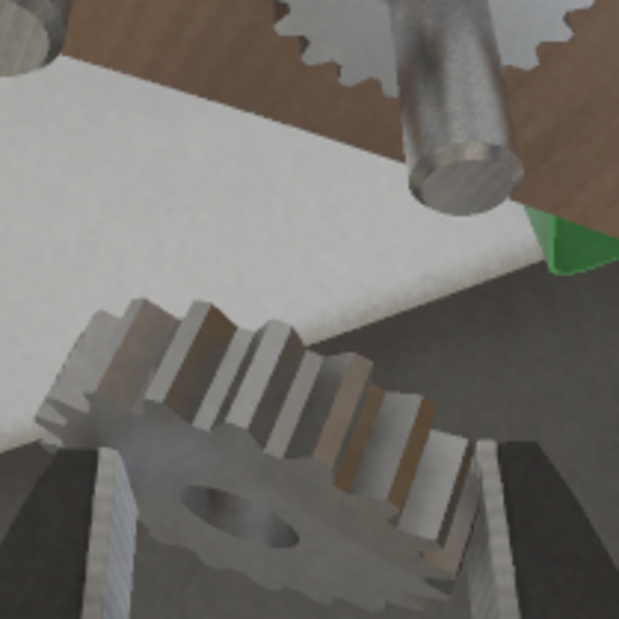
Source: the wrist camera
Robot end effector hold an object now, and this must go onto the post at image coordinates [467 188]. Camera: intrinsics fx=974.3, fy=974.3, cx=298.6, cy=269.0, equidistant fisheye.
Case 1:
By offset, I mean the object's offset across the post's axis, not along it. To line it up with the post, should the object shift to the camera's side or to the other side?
the camera's side
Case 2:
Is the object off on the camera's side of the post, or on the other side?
the other side
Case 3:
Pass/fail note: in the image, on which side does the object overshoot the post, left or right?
Left
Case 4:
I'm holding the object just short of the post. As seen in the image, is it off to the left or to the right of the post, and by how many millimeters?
To the left, 22.4 mm
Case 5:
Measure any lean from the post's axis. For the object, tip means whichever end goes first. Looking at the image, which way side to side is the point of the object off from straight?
Right
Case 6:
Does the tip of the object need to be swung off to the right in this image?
No.
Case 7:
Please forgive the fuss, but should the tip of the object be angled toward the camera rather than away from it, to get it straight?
Yes
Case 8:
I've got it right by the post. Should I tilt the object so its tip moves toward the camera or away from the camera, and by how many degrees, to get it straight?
Tip toward the camera, 4°
